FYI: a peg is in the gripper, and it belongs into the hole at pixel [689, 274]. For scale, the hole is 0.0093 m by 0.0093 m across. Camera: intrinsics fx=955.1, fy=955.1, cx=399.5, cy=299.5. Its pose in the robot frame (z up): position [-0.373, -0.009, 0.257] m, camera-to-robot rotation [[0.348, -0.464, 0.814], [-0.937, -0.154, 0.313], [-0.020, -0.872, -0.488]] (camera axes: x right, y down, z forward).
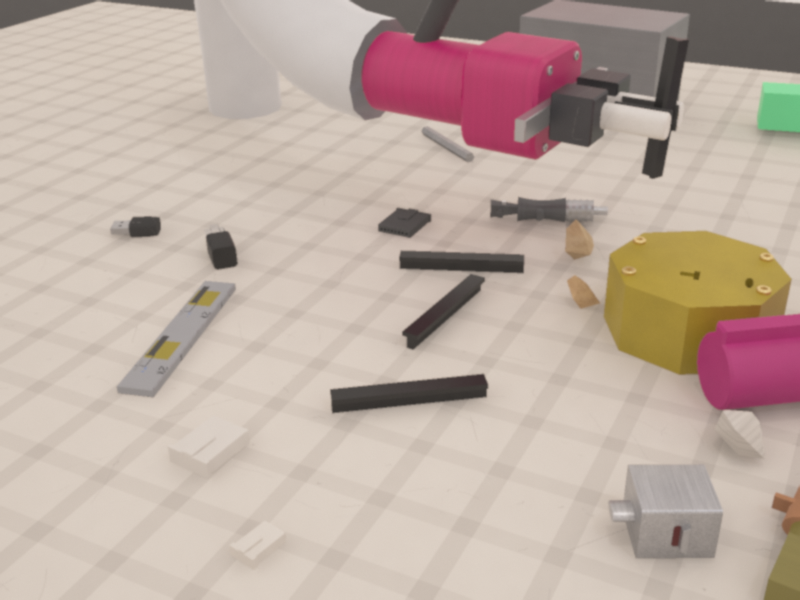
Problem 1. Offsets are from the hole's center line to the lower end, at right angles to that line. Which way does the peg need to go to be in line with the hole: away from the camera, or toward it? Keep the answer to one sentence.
It needs to go toward the camera.

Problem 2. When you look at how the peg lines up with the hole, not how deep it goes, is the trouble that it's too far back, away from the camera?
Yes

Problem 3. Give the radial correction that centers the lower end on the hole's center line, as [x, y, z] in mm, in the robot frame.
[-57.5, -29.2, 0.0]

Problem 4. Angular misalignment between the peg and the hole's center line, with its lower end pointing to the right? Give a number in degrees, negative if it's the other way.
-4

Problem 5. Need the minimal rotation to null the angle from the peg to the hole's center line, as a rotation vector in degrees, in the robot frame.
[-3, -5, 0]

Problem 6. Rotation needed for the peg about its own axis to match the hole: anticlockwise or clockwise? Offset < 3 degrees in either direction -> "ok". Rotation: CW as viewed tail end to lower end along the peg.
Anticlockwise

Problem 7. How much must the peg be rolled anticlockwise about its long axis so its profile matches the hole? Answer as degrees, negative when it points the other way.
28

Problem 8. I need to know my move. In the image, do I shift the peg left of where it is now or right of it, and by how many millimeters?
Right of it, 25.4 mm

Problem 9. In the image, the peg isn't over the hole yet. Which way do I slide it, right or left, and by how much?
Right, 25.4 mm

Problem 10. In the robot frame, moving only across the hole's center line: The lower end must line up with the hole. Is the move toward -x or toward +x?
-x

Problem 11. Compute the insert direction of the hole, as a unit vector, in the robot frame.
[0.00, 0.00, -1.00]

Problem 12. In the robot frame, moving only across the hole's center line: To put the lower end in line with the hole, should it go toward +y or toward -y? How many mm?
-y, 29.2 mm
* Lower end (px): x=650, y=175
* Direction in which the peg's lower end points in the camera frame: [-0.06, 0.90, 0.44]
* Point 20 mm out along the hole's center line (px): x=695, y=237
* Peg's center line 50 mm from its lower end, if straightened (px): x=661, y=83
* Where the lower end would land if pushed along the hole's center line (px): x=645, y=220
